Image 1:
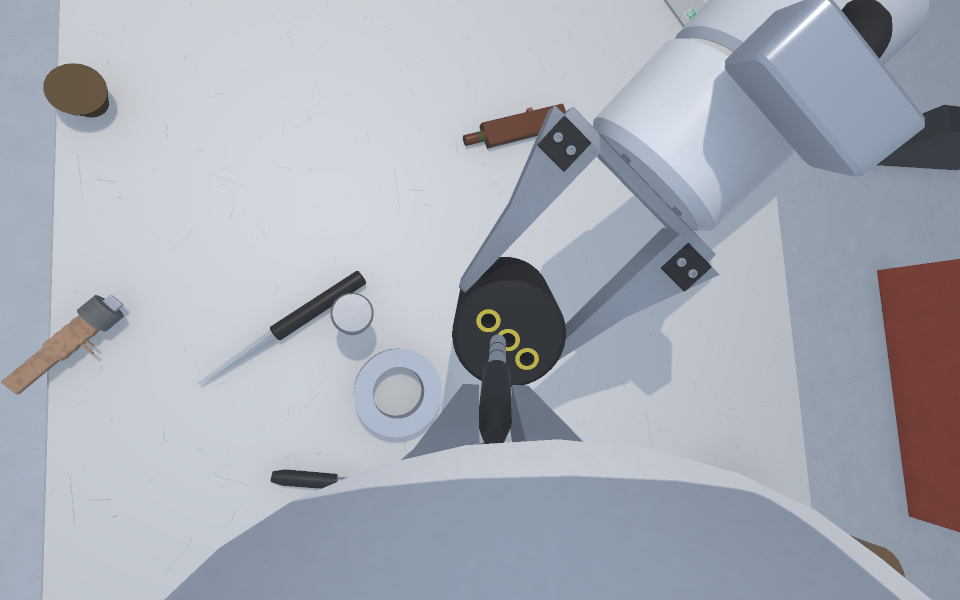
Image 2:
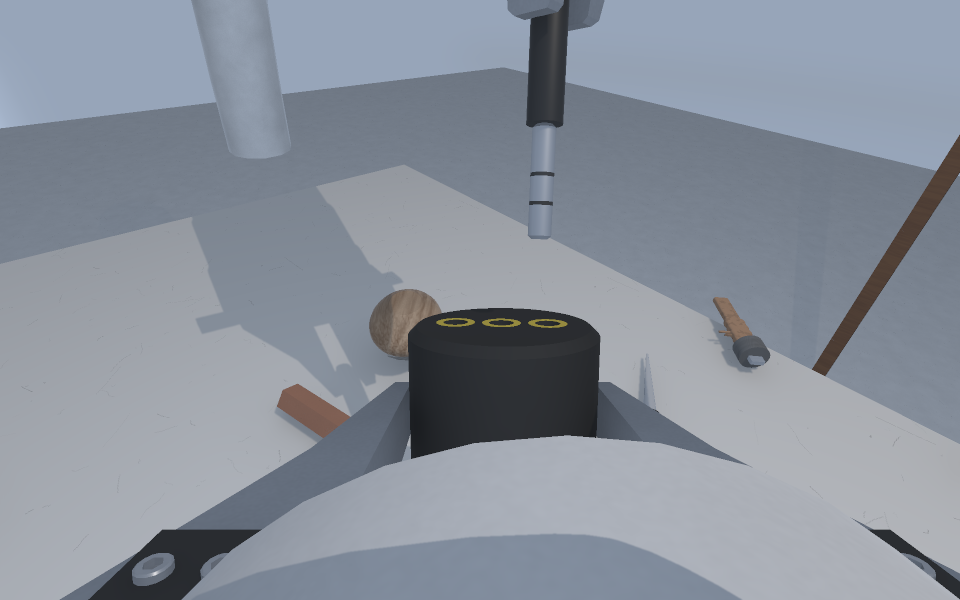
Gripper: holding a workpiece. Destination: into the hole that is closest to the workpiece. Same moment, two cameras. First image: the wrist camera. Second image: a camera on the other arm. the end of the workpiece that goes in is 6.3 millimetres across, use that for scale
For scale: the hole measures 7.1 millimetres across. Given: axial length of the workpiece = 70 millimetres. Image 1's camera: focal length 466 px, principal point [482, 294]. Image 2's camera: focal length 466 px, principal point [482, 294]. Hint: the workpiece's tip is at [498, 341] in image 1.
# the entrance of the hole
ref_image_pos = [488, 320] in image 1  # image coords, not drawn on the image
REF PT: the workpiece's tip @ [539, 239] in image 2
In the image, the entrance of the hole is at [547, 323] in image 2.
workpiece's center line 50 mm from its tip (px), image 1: [495, 400]
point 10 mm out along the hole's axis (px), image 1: [488, 328]
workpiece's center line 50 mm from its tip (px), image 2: [548, 44]
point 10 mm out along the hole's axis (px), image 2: [548, 288]
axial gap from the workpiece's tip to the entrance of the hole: 23.9 mm
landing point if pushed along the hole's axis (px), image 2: [537, 325]
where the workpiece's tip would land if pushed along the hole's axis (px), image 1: [496, 321]
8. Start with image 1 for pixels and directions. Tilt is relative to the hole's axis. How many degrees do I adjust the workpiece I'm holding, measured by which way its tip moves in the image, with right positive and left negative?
-2°
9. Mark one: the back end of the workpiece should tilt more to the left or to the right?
right
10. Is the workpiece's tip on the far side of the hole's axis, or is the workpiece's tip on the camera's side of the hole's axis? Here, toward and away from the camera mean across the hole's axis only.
far side
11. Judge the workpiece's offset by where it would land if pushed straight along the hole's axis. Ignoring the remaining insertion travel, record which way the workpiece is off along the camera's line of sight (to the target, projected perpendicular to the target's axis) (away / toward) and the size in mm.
Away, 0.7 mm
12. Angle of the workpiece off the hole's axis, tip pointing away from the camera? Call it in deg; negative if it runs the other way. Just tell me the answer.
0
